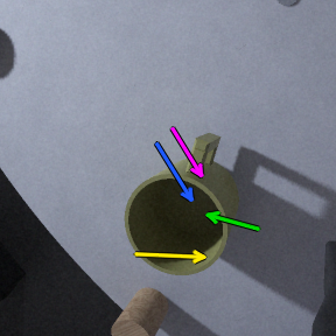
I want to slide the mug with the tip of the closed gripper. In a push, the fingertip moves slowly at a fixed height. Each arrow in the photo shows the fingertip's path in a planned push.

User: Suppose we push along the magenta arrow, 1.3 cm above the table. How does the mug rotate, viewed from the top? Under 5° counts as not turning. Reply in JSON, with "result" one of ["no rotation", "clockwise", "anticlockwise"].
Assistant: {"result": "clockwise"}
